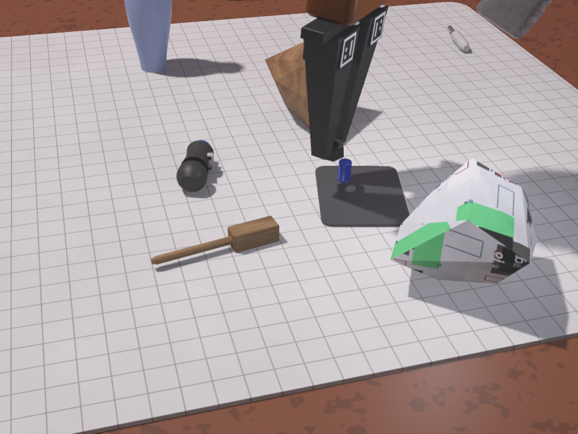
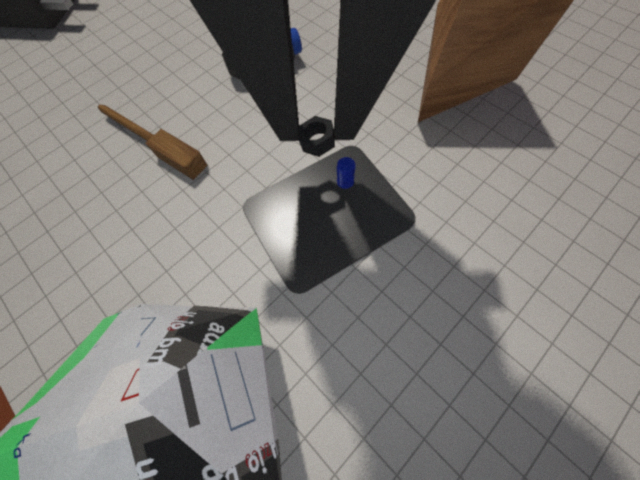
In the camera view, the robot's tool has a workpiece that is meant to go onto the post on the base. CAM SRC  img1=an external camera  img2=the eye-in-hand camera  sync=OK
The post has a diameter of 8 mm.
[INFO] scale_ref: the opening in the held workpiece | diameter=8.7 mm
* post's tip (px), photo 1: [345, 161]
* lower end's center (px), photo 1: [332, 154]
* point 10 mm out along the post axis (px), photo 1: [346, 146]
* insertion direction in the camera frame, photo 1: [-0.03, 0.82, 0.57]
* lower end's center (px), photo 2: [318, 142]
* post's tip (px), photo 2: [346, 164]
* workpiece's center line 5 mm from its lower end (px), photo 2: [316, 133]
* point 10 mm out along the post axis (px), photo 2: [346, 148]
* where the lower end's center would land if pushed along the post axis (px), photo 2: [320, 157]
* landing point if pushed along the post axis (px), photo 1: [331, 167]

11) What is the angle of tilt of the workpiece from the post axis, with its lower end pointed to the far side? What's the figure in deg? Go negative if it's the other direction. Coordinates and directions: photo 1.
8

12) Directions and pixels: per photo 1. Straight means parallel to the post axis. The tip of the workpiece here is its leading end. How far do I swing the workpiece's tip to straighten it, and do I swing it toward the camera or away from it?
8°, toward the camera

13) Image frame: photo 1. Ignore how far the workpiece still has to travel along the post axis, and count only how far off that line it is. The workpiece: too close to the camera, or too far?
Too close

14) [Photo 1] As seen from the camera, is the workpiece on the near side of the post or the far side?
near

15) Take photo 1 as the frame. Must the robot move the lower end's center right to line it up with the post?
yes

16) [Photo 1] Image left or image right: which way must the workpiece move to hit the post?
Image right

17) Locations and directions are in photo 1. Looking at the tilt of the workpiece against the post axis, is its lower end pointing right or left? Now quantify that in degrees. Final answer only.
4 deg right

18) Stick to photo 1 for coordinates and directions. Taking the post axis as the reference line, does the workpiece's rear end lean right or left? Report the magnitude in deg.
4 deg left

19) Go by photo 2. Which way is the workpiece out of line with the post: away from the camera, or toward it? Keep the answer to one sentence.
It is out of line away from the camera.

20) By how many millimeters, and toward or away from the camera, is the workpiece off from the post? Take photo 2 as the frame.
4 mm away from the camera.
